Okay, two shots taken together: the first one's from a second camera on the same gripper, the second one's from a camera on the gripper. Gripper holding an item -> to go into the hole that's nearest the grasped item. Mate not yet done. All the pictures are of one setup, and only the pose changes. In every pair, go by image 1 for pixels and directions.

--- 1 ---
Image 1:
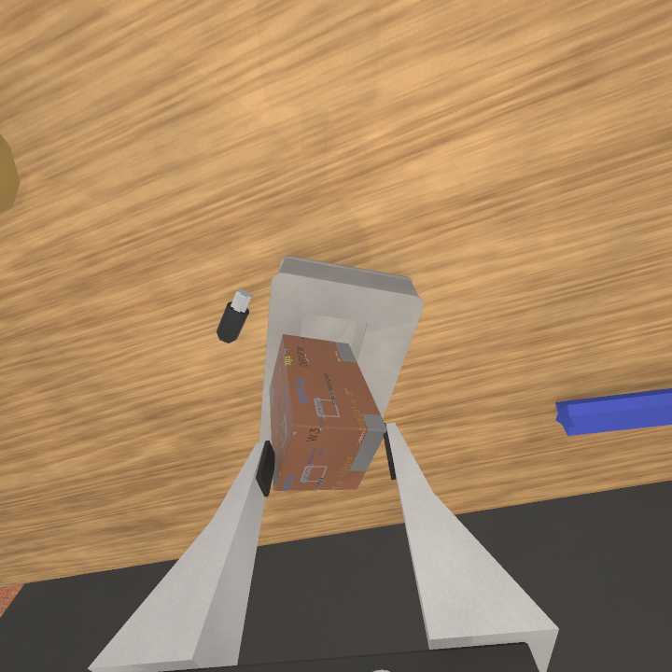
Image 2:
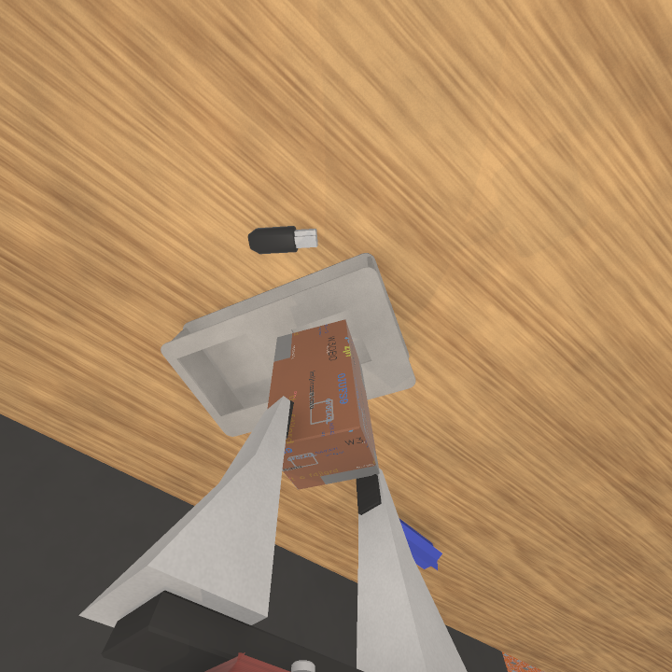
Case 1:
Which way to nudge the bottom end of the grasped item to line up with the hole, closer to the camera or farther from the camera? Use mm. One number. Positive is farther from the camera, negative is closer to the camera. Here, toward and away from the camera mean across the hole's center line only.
1.8

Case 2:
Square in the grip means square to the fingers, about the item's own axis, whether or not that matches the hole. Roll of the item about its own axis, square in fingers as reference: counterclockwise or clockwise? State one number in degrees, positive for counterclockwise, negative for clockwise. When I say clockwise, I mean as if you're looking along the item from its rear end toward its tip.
-29

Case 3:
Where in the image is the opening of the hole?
(330, 344)

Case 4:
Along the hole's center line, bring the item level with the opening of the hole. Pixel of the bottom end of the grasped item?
(311, 340)

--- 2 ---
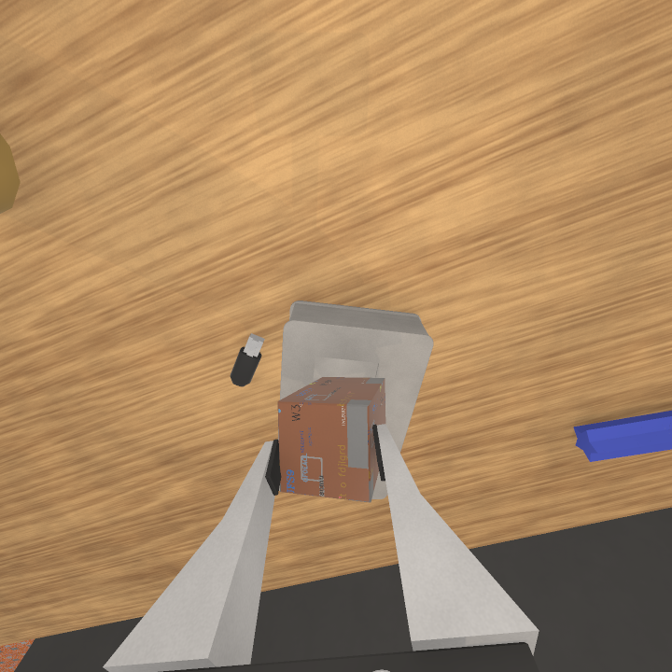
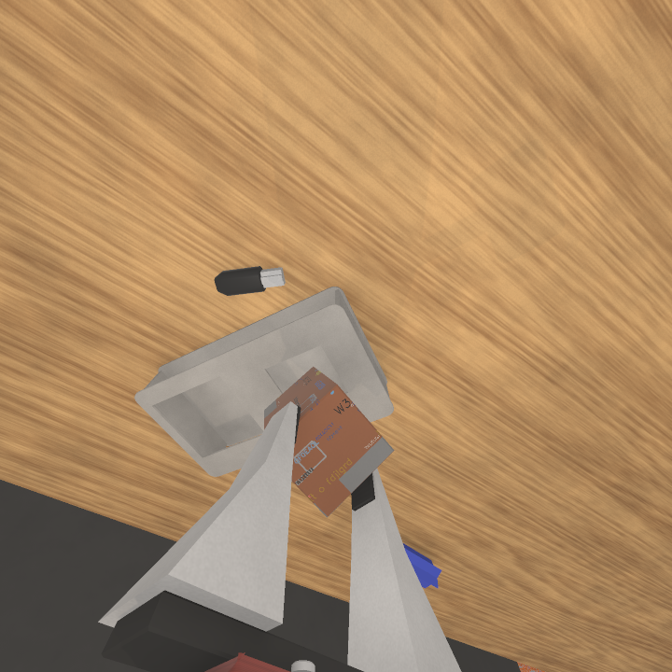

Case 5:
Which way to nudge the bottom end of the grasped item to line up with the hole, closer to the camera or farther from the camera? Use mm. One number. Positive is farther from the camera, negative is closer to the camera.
-0.5

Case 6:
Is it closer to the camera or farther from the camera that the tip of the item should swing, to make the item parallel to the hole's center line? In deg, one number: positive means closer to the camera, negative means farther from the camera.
27

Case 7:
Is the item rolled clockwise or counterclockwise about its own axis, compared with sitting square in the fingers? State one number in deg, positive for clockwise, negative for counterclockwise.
9

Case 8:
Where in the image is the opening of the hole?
(343, 385)

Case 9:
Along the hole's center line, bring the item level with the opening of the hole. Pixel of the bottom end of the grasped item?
(352, 385)

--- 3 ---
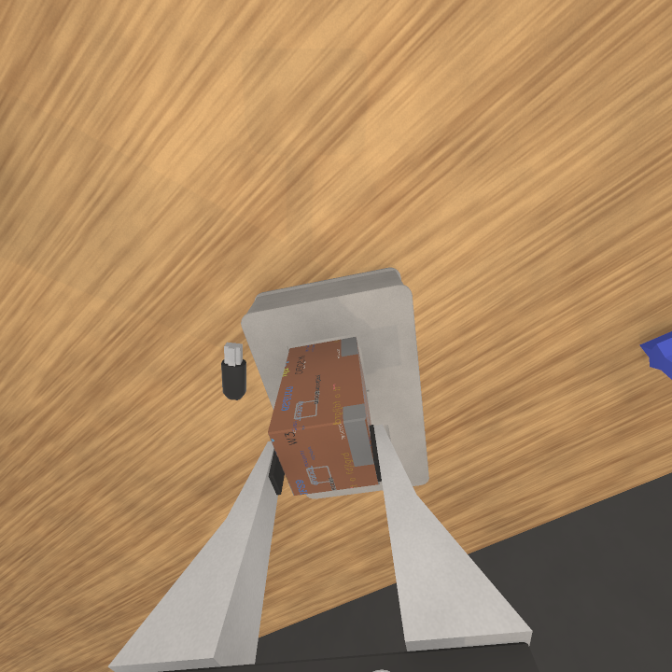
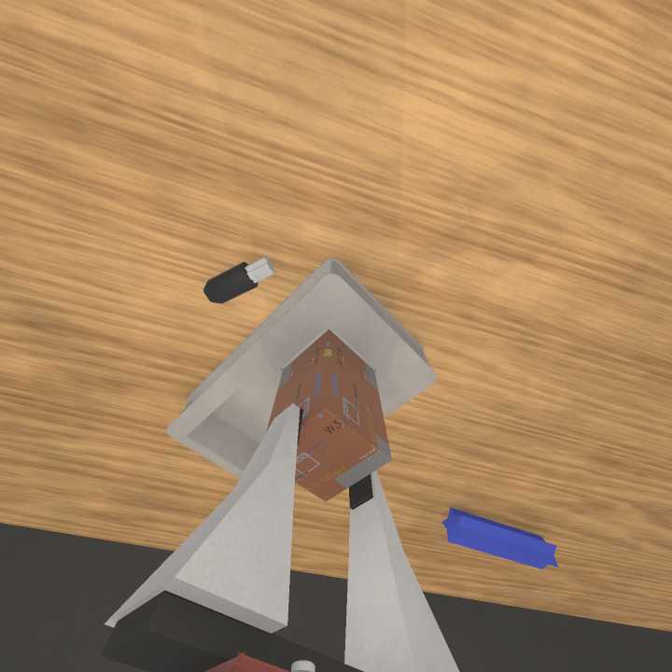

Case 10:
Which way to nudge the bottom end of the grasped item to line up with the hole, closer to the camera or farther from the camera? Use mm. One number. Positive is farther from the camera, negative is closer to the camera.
0.0

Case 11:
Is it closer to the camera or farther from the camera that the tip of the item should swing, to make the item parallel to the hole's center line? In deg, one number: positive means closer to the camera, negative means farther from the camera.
0

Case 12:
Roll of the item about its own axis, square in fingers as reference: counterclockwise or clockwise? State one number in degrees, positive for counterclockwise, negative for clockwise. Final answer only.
0

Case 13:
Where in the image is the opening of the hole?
(329, 369)

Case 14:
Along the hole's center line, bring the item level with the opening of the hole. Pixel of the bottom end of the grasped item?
(329, 369)

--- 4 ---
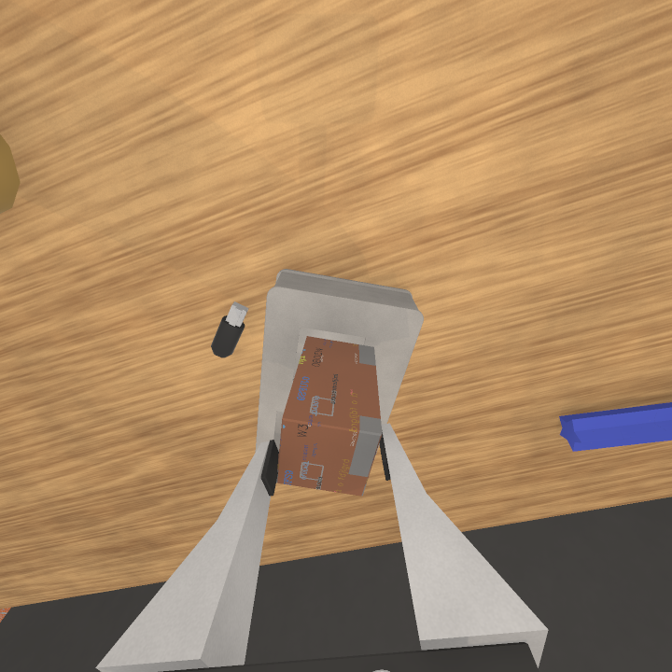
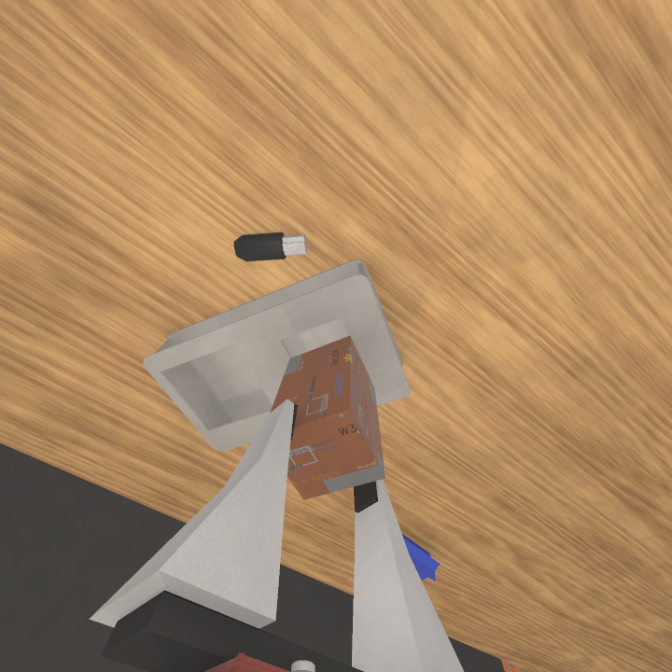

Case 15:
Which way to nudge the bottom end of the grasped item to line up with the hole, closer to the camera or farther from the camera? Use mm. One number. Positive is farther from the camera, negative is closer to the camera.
5.5

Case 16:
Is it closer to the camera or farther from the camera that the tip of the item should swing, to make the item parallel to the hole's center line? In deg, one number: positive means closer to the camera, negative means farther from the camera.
1

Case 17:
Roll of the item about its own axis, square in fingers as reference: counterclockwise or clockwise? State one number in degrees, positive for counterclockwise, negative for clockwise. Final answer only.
-20

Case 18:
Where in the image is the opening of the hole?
(327, 359)

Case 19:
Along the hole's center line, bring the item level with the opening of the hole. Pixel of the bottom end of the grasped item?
(335, 353)
